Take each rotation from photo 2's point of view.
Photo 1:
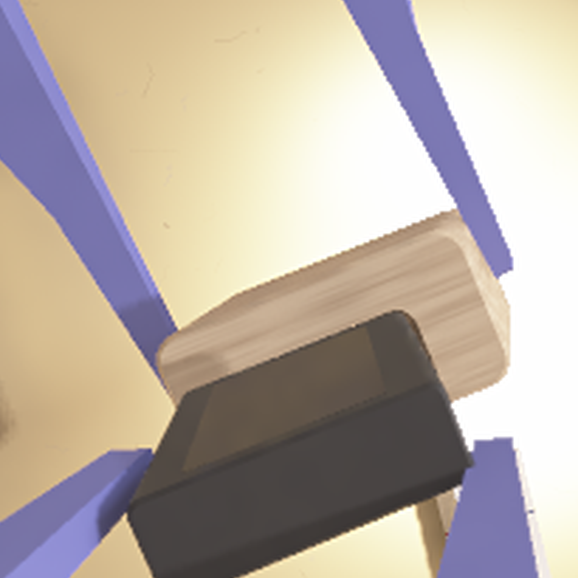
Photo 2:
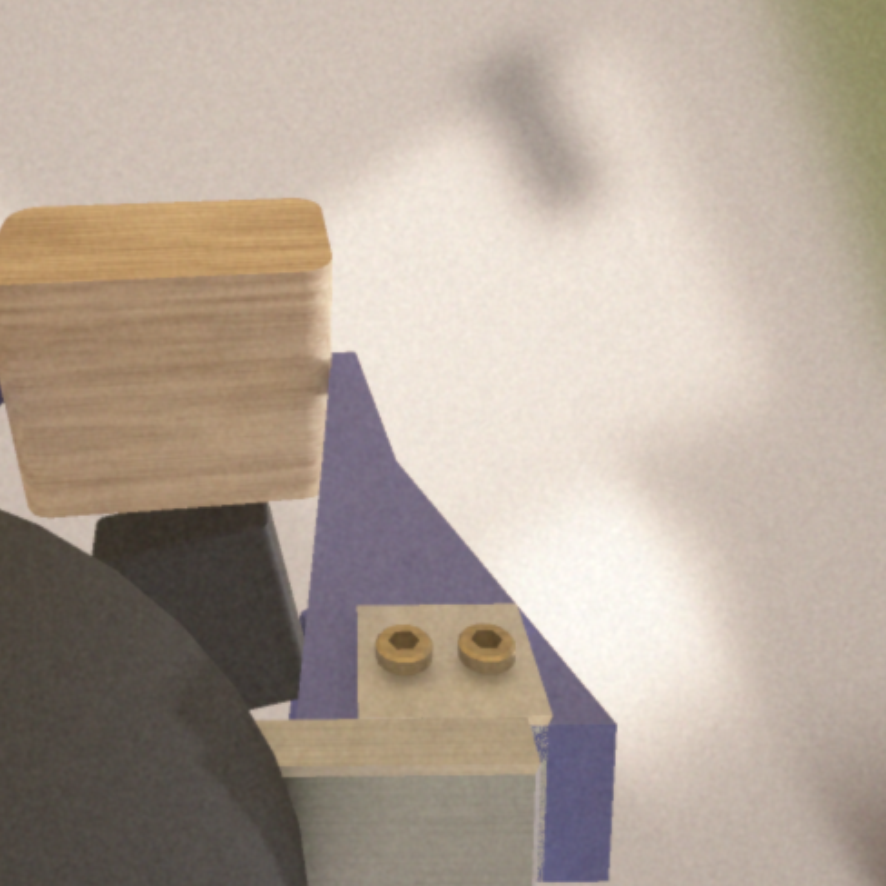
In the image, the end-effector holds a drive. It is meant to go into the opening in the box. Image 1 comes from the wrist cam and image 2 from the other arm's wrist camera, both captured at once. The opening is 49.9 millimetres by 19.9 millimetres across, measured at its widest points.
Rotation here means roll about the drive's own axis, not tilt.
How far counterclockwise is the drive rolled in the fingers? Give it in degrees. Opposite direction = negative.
-18
